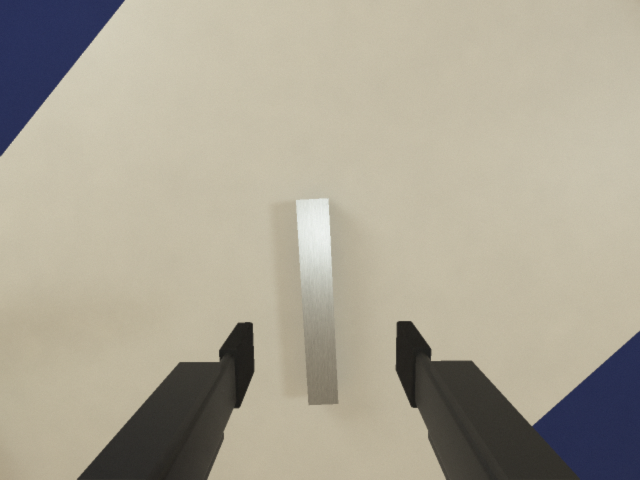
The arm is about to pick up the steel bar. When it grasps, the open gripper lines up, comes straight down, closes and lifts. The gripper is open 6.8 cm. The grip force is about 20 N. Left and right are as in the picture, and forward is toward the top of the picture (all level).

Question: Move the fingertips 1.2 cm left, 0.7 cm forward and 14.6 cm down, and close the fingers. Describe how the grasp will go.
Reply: The fingers miss it, and close on air.

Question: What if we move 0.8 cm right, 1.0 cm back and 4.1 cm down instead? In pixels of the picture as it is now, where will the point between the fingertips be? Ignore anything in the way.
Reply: [337, 332]

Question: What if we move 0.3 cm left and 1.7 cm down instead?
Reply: [319, 332]
